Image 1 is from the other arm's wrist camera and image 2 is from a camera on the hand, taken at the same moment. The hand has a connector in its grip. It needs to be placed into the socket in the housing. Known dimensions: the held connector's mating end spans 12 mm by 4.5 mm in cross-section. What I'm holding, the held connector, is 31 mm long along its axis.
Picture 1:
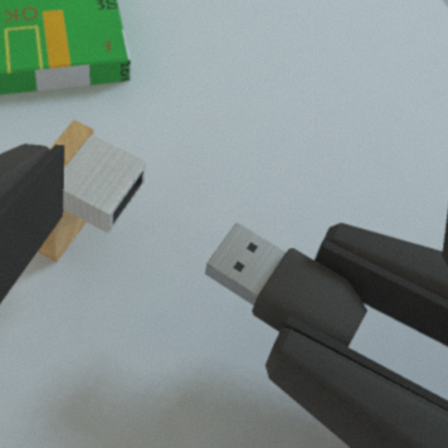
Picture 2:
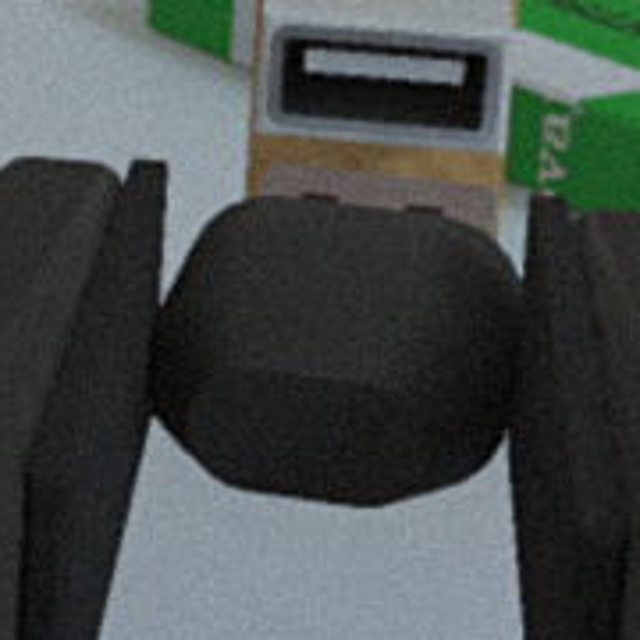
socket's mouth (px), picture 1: (128, 197)
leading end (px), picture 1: (220, 247)
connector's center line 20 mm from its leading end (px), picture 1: (306, 301)
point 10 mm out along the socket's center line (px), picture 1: (168, 218)
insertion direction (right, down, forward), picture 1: [-0.87, -0.39, 0.30]
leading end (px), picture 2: (379, 212)
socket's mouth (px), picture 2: (382, 83)
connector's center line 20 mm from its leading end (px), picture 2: (335, 347)
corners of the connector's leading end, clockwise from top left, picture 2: (269, 159), (496, 185), (489, 266), (264, 239)
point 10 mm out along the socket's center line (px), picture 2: (381, 130)
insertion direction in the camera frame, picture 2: [0.15, -0.19, 0.97]
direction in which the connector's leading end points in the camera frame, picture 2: [0.23, -0.18, 0.96]
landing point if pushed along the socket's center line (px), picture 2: (383, 98)
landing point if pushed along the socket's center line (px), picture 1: (128, 199)

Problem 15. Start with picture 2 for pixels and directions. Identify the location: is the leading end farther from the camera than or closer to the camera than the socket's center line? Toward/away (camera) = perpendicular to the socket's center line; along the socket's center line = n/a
farther

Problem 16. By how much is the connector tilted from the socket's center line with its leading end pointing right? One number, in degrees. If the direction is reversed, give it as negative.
+5

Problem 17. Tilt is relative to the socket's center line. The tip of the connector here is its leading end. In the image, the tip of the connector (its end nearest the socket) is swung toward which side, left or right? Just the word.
right

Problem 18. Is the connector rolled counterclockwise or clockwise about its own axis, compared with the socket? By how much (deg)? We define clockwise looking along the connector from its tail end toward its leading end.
0°
